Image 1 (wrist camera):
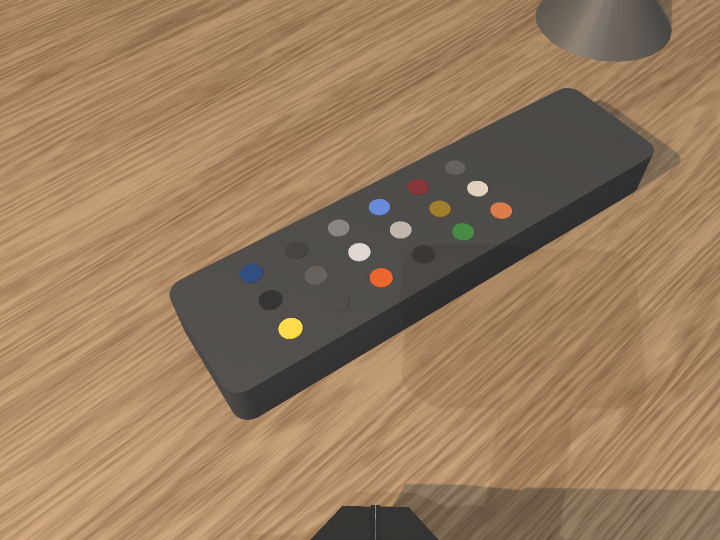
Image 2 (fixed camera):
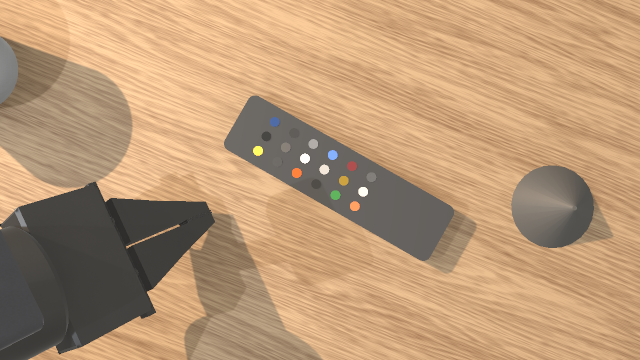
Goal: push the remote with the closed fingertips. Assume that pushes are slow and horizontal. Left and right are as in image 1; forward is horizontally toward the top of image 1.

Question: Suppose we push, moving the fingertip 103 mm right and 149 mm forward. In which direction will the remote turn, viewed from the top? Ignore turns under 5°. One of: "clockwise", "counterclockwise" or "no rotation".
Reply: counterclockwise
